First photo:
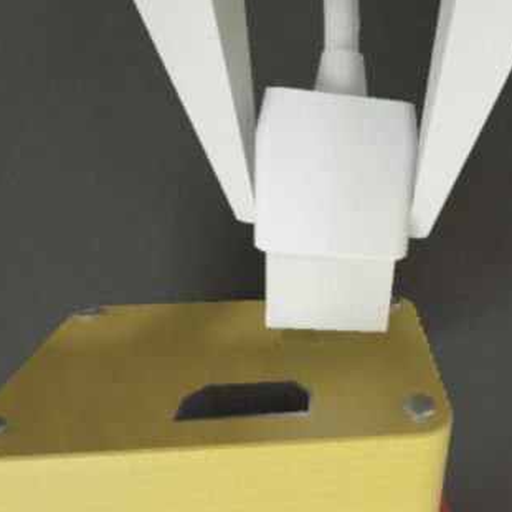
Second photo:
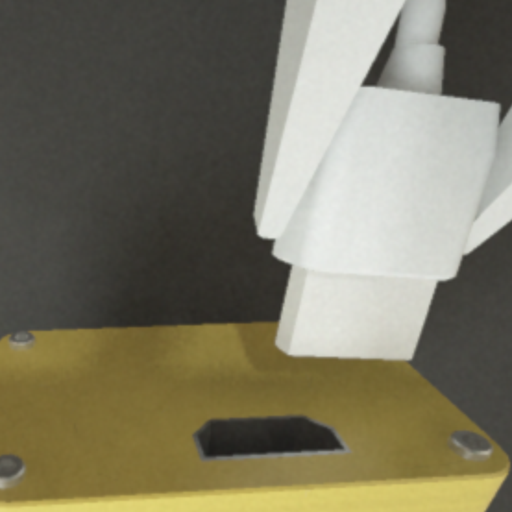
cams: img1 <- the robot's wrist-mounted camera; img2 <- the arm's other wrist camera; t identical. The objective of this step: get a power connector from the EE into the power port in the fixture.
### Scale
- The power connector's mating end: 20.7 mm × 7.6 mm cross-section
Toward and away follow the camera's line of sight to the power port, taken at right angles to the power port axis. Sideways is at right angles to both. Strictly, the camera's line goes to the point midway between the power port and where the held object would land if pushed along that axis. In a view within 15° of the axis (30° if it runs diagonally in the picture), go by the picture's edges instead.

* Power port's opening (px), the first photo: (247, 399)
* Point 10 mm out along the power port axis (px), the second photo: (278, 381)
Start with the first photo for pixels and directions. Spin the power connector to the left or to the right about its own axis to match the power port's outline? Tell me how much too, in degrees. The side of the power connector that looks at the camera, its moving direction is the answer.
Left, 2°
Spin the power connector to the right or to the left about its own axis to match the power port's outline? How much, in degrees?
Left, 2°
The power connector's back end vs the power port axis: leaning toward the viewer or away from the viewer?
Away
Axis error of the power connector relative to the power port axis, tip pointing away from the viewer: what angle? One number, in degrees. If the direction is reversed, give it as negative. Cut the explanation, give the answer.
-10
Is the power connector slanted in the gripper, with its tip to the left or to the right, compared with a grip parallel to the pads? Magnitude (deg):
0°
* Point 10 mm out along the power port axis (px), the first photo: (238, 351)
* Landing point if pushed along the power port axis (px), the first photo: (328, 361)
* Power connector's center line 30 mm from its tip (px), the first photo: (337, 142)
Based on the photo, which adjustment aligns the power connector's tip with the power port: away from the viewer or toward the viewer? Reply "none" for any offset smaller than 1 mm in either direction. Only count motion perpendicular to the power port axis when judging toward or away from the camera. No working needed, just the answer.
Toward
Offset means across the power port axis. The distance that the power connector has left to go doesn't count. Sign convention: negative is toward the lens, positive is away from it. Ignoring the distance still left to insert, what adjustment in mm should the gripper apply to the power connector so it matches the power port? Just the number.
-8.1
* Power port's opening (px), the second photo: (266, 436)
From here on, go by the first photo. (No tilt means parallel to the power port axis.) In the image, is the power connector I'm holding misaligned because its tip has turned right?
No
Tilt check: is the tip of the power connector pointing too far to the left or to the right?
left
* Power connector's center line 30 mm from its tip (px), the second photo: (391, 148)
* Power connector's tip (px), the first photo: (326, 322)
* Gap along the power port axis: 8.6 mm
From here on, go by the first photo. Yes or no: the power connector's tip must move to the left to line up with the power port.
Yes
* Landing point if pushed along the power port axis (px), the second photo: (324, 393)
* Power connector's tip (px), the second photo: (337, 349)
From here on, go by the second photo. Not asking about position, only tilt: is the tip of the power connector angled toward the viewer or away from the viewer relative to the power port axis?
Toward
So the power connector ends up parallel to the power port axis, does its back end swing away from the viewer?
No
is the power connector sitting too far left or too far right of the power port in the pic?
too far right
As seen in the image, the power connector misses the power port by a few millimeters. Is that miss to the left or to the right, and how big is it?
To the right, 6.7 mm
